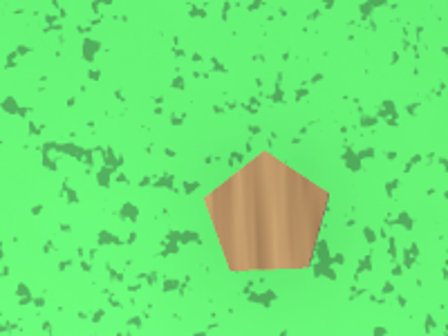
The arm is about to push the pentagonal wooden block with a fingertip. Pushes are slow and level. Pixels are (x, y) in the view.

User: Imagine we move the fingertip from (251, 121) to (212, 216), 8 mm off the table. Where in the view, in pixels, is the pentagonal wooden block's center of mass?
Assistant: (269, 217)

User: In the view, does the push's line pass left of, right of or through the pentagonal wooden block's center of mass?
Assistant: Left of it

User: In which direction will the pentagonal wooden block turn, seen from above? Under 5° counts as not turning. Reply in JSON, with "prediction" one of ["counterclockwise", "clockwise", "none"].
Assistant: {"prediction": "counterclockwise"}
